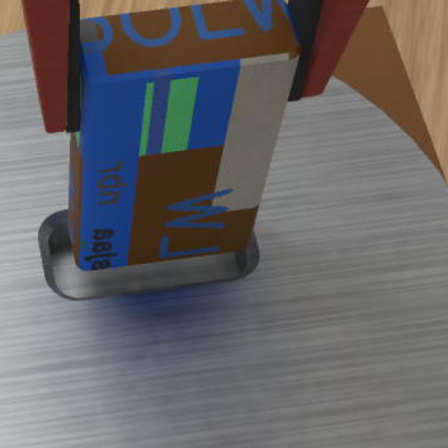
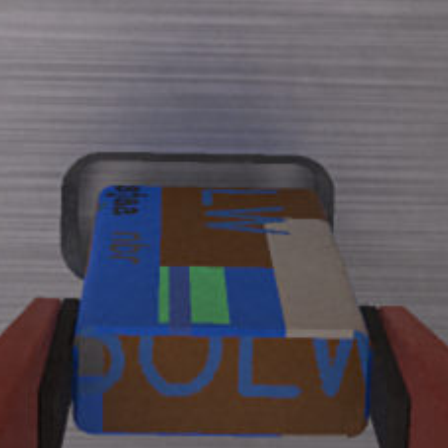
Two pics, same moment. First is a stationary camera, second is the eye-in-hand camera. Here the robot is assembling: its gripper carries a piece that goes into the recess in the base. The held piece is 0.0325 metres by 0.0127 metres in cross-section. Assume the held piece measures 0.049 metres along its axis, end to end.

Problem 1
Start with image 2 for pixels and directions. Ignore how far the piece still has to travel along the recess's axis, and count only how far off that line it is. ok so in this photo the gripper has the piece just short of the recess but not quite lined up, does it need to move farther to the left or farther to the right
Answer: farther to the left

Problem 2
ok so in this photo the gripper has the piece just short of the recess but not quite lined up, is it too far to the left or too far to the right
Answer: too far to the right

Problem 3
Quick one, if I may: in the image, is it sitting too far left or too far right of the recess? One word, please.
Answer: right
